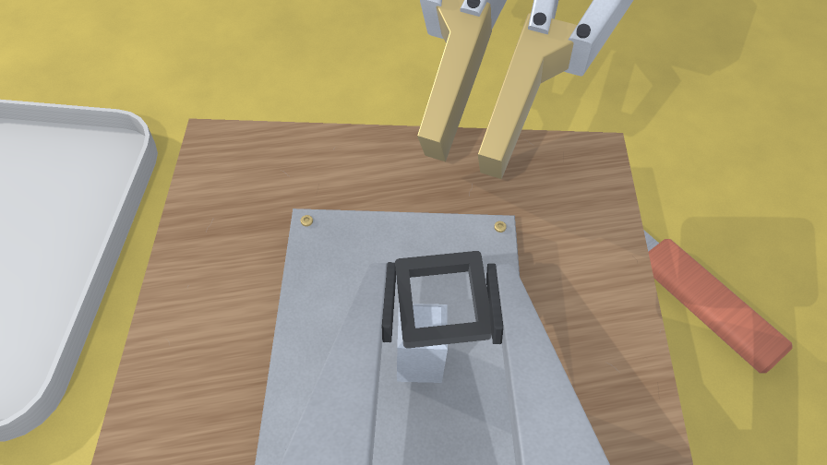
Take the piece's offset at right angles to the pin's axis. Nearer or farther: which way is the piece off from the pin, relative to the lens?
Farther
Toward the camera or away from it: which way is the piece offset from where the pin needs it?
Away
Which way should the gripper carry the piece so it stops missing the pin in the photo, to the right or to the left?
It should carry it to the left.
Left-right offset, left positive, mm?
-4.5 mm
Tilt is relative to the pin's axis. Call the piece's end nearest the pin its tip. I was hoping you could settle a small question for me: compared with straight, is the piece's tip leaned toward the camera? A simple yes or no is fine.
No
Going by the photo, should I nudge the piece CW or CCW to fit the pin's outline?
Nudge it 7° CW.
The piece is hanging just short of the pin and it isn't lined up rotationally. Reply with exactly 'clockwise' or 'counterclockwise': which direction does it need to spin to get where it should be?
clockwise
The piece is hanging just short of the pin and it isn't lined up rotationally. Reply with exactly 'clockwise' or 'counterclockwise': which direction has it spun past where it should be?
counterclockwise
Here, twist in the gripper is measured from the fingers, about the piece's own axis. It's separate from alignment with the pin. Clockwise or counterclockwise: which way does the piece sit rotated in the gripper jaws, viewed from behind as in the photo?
Counterclockwise
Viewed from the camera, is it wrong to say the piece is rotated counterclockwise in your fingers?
No
